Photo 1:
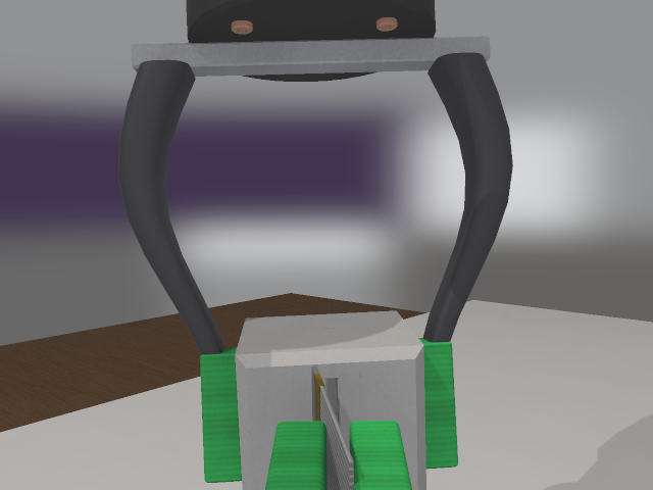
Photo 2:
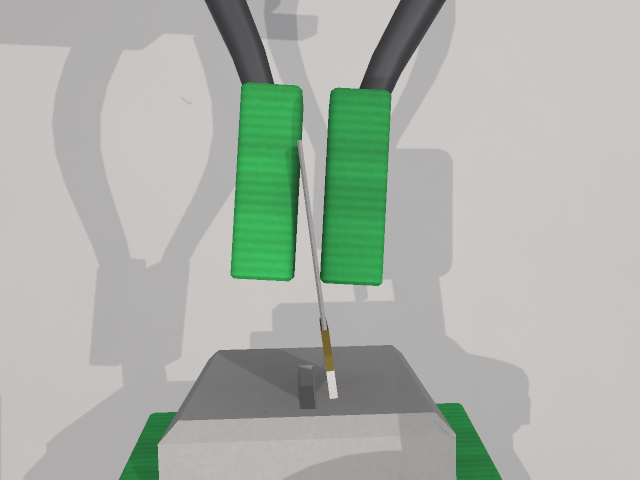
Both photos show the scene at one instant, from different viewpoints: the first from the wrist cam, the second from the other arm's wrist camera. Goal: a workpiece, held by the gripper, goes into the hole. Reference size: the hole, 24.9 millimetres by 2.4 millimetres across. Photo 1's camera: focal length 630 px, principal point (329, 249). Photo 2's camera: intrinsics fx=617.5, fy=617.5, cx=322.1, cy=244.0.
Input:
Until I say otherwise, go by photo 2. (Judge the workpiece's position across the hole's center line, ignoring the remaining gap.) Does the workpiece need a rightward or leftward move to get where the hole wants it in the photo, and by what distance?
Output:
Leftward, 4.2 mm
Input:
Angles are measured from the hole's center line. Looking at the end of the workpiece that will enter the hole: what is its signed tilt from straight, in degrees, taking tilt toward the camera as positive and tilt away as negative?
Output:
6°
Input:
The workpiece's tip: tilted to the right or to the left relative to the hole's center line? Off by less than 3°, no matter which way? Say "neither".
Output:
right
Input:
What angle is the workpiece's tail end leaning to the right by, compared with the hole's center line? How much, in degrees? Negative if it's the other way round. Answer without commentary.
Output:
-6
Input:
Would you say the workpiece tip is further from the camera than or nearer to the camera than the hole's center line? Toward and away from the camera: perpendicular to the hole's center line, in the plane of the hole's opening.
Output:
nearer
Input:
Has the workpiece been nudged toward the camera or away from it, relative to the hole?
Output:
Toward it
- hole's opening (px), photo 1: (334, 433)
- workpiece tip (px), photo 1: (315, 416)
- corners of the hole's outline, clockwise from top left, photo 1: (326, 379), (337, 379), (341, 485), (330, 486)
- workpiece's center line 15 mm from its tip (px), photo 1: (326, 452)
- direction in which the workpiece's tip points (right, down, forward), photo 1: [-0.18, -0.22, 0.96]
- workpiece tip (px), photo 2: (331, 383)
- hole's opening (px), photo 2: (306, 384)
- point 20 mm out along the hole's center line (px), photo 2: (303, 269)
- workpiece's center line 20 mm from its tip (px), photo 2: (315, 263)
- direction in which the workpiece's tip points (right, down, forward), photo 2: [0.13, 0.99, -0.04]
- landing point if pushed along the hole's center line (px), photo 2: (331, 392)
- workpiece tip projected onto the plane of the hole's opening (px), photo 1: (314, 413)
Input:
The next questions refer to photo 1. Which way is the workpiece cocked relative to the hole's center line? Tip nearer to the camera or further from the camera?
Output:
nearer
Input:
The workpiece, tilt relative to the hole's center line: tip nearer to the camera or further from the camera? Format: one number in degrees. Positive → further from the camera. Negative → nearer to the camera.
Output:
-7
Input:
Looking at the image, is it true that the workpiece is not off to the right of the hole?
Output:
Yes
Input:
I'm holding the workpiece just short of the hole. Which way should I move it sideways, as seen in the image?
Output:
Right.
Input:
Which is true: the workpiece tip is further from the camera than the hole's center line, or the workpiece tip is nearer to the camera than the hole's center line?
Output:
nearer
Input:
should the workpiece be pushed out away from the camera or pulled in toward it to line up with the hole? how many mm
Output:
pushed out away from the camera, 5.1 mm
